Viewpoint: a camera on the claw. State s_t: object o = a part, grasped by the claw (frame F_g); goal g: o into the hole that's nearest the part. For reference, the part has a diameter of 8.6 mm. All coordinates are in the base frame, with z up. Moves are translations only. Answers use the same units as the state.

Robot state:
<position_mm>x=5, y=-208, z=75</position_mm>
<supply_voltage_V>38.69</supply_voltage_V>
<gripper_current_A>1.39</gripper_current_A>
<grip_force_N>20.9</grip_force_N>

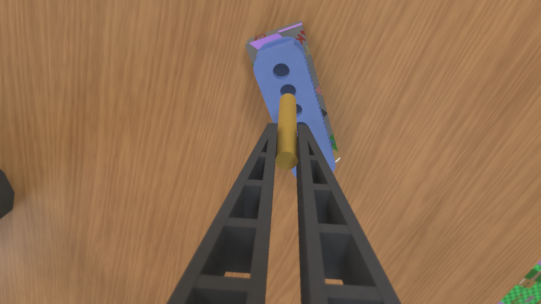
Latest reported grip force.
20.9 N
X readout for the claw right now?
5
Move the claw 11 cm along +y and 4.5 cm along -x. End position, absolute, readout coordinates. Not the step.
x=-40, y=-98, z=75
